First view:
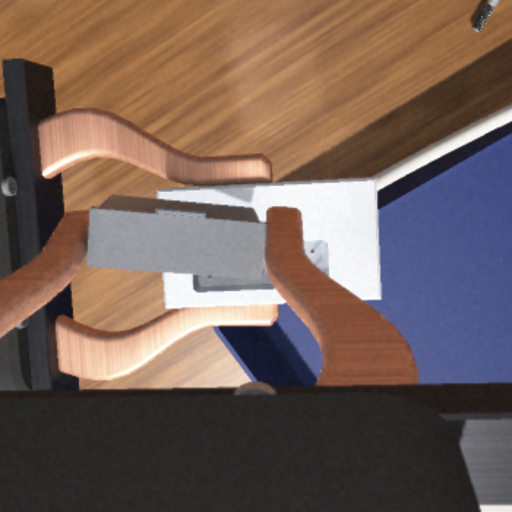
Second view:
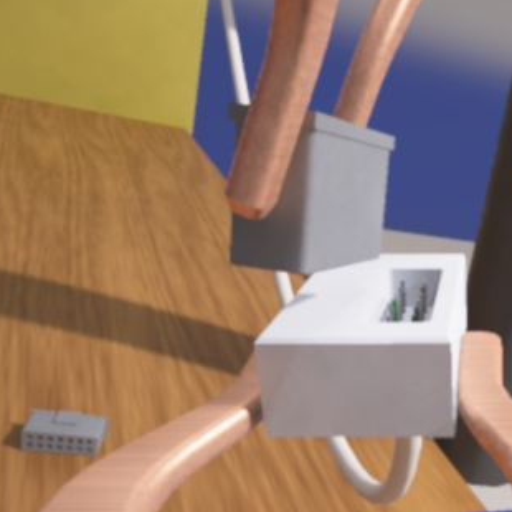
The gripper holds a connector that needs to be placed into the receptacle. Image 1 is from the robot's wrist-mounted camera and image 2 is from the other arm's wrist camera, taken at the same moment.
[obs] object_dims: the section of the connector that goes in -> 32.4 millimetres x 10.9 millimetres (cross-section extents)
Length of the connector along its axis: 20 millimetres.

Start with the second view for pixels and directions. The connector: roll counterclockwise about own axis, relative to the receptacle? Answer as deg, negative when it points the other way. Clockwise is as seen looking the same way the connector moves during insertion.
-9
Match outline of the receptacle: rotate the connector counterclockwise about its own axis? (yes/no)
yes
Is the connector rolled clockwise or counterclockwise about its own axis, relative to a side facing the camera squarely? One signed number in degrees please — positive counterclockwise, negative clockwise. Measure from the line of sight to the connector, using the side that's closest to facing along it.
-22
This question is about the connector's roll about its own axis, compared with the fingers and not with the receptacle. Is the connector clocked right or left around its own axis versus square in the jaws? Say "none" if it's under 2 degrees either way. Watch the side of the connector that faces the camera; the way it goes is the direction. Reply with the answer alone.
left
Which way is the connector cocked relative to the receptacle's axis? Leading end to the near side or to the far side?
near side
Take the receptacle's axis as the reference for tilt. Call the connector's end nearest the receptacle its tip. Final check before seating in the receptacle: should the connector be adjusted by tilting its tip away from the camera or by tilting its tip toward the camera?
It should be adjusted by tilting its tip 8° away from the camera.
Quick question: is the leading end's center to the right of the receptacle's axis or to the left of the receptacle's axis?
left
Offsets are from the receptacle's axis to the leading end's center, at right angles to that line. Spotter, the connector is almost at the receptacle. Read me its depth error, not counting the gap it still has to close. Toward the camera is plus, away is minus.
+14 mm
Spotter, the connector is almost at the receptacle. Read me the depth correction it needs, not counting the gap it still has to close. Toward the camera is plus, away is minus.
-14 mm
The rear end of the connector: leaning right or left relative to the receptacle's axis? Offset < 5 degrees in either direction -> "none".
right
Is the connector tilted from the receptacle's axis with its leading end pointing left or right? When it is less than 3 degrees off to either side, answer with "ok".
left
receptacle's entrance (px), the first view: [259, 266]
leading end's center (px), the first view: [181, 224]
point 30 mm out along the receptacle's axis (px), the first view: [247, 288]
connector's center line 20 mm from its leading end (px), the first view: [178, 244]
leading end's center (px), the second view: [314, 261]
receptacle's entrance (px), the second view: [405, 292]
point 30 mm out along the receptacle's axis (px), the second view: [397, 111]
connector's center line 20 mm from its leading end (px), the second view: [323, 122]
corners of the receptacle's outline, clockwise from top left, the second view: [386, 268], [443, 268], [430, 322], [357, 322]
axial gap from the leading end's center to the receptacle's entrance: 10 mm
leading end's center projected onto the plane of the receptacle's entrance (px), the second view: [319, 322]
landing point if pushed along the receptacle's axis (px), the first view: [189, 221]
